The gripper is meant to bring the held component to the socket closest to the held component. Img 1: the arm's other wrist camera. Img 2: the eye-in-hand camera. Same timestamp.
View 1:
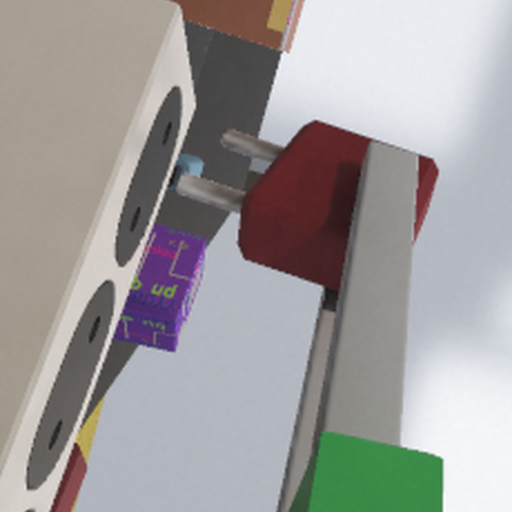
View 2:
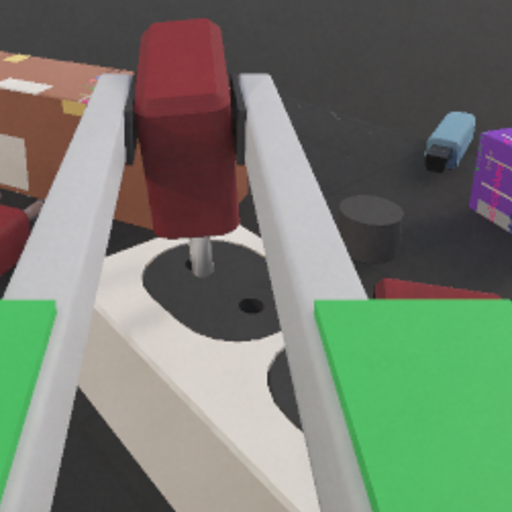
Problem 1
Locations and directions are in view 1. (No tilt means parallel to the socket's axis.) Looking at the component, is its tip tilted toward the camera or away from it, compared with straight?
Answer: away
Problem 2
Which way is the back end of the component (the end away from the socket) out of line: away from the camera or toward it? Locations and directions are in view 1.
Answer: Toward it
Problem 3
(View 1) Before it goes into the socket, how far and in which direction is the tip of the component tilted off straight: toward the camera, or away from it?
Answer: 13.0° away from the camera
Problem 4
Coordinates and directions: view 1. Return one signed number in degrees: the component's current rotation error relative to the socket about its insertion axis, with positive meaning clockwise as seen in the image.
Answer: 36.2
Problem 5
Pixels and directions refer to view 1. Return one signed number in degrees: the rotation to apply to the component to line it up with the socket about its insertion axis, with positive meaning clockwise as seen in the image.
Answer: -36.2
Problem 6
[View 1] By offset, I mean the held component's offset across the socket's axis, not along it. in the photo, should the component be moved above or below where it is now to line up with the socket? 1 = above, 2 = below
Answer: 2
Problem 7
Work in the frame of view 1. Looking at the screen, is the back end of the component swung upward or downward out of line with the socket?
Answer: downward
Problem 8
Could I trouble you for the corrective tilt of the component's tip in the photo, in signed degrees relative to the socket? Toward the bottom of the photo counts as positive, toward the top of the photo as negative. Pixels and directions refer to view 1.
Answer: +2.9°
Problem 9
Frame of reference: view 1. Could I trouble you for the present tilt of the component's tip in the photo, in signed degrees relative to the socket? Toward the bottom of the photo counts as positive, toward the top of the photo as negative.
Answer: -2.9°
